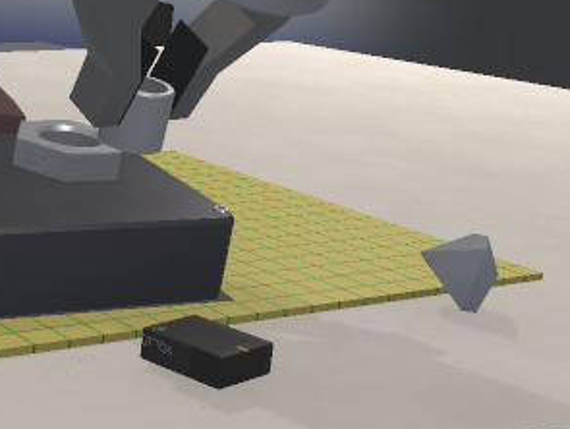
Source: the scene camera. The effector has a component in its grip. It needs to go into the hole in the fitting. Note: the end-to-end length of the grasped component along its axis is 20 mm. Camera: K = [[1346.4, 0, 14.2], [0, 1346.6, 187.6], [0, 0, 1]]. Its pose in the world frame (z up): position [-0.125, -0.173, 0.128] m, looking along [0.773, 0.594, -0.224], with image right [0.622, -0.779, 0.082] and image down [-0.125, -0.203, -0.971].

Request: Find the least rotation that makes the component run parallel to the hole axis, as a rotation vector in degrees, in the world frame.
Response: [-5, 1, 0]

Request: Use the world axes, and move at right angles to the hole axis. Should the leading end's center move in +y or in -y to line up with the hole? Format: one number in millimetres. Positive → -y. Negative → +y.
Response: -29.4

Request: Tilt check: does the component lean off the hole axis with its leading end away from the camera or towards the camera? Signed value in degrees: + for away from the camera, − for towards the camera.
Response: 3.4

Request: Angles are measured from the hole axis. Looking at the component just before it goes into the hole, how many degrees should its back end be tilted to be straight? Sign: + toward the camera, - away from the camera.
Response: -3.4°

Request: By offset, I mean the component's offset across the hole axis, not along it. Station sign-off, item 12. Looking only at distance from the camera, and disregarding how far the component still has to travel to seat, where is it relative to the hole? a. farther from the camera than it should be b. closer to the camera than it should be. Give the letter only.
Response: b

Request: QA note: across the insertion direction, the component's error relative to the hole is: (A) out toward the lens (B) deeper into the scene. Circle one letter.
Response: A

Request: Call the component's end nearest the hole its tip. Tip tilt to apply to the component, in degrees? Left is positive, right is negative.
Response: -3.3°

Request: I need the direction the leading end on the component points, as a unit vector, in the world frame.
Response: [0.06, 0.18, -0.98]

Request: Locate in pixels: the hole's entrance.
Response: (70, 135)

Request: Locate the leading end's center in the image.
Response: (129, 141)

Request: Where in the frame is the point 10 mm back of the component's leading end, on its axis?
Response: (136, 112)

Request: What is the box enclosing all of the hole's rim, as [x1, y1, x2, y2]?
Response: [39, 126, 100, 145]

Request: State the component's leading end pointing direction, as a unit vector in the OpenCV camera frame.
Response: [-0.18, 0.91, 0.38]

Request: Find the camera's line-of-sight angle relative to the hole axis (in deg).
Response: 73.9

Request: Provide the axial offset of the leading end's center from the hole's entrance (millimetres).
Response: 8.0

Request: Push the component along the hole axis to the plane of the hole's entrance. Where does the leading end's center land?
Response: (125, 165)
